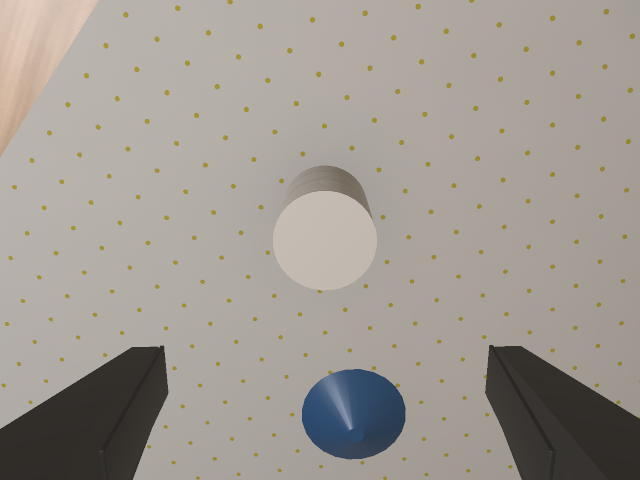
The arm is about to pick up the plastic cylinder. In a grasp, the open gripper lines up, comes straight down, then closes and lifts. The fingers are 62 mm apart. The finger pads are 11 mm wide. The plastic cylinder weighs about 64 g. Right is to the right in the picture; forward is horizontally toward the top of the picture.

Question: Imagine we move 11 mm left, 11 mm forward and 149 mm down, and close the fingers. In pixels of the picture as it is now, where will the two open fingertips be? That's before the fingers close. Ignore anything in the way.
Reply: (227, 173) and (371, 172)

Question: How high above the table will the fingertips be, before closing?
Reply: 22 mm

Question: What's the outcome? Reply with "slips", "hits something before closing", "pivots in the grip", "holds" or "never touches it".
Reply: slips
